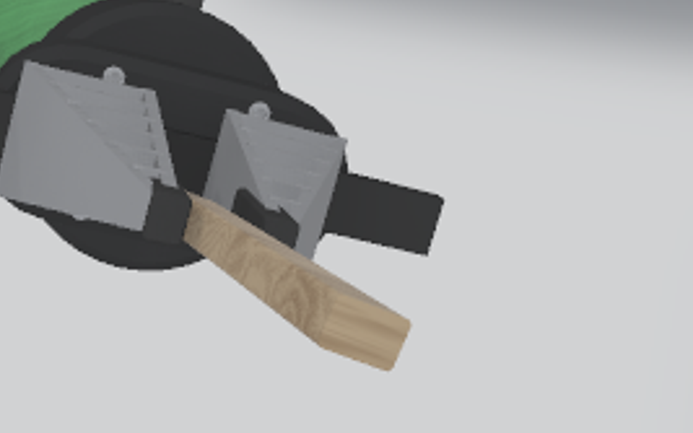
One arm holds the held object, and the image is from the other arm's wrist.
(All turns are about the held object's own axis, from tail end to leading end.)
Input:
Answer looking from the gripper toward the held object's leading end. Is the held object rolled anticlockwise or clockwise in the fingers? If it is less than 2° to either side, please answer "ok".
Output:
Anticlockwise

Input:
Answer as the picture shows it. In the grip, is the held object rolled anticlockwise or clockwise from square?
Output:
Clockwise

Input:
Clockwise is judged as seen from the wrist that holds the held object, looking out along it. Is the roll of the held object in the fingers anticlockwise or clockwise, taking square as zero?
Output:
Anticlockwise

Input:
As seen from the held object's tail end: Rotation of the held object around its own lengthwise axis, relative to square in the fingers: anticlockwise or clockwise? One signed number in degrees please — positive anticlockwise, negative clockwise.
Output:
9
